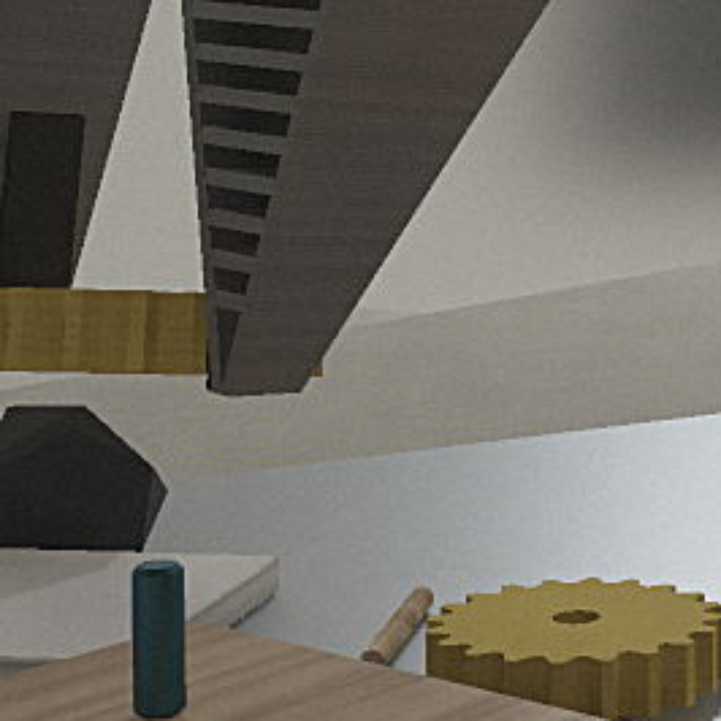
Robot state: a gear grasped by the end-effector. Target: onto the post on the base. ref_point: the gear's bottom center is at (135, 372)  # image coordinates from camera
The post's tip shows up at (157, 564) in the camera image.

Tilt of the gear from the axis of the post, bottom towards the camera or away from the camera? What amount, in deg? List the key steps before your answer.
If it were straight, the gear would be seen about 81° from end-on
It's seen about 90° from end-on
Its top leans 90 - 81 = 9° away from the camera, so its bottom points towards the camera
So: towards, 9°
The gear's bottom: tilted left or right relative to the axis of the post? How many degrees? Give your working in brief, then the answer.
Bottom at (135, 372)
10 mm back along its center line: (140, 295)
If it were straight, that would be at (134, 296)
The difference has a component of 6.2 px right
At about 8.13 px/mm, that's 6.2 / 8.13 = 0.8 mm
Its top leans asin(0.8 / 10) = 5° that way, so its bottom points left
So: left, 5°
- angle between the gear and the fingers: 10°
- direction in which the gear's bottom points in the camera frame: [-0.02, 0.99, -0.13]
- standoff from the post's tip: 25.4 mm
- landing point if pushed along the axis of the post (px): (138, 566)
